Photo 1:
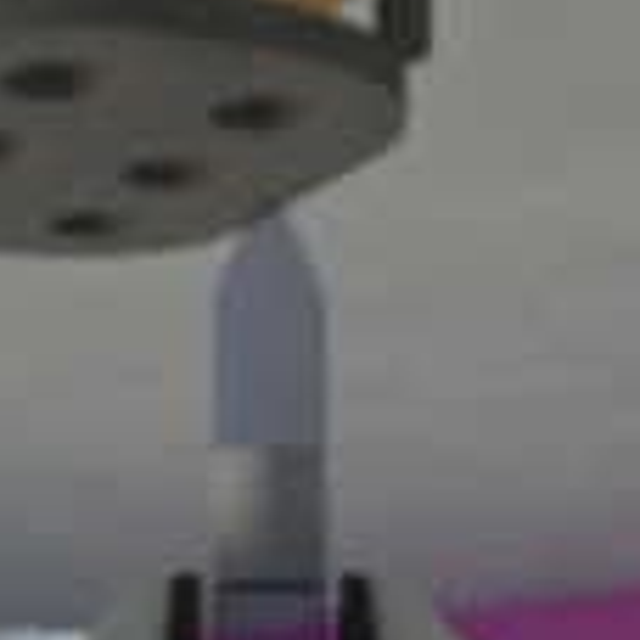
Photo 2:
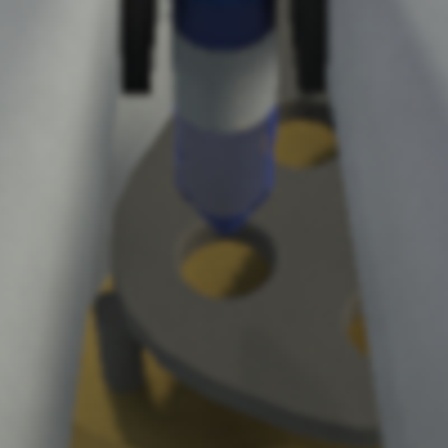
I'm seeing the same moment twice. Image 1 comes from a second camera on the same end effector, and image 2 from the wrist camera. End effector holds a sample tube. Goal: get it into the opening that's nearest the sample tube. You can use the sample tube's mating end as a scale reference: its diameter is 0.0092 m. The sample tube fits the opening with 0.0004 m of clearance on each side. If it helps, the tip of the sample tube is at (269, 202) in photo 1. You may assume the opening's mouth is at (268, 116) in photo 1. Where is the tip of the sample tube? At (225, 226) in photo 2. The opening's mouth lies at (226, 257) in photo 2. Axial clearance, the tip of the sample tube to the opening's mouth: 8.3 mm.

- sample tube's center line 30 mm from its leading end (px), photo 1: (270, 556)
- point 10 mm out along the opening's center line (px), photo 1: (268, 227)
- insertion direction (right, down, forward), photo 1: [0.00, -0.99, 0.17]
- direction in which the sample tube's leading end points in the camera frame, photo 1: [0.00, -0.99, 0.17]
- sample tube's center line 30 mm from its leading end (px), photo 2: (224, 30)
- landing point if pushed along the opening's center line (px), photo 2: (225, 270)
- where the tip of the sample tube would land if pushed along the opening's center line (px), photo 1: (268, 110)
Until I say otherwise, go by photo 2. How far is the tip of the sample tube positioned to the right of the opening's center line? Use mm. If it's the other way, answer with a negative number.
-0.1
